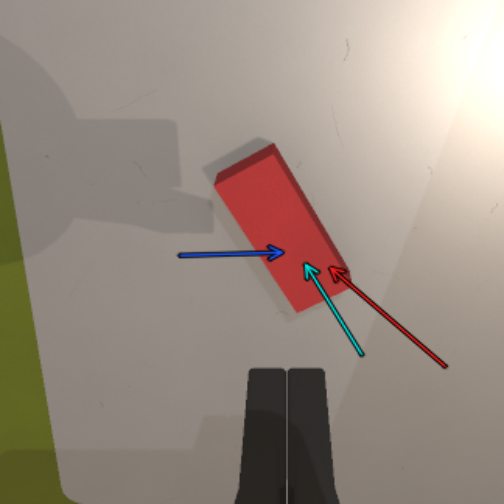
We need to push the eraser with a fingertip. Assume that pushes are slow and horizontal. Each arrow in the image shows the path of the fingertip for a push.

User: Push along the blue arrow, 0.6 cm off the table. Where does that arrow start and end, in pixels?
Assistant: From [179, 255] to [281, 252]

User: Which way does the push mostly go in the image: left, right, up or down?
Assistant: right

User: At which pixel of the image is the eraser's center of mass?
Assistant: [285, 230]

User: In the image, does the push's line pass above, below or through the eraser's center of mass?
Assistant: Below it

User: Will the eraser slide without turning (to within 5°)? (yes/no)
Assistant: no
